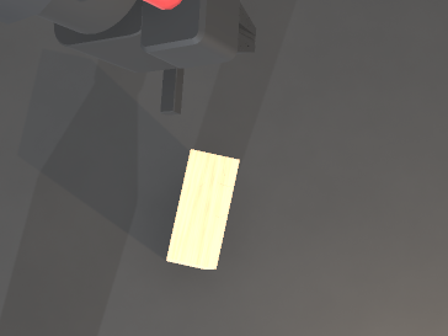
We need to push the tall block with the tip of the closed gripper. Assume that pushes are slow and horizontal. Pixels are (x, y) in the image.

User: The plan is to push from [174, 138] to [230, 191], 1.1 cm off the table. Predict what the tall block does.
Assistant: It slides, and turns clockwise by about 25° (seen from above).
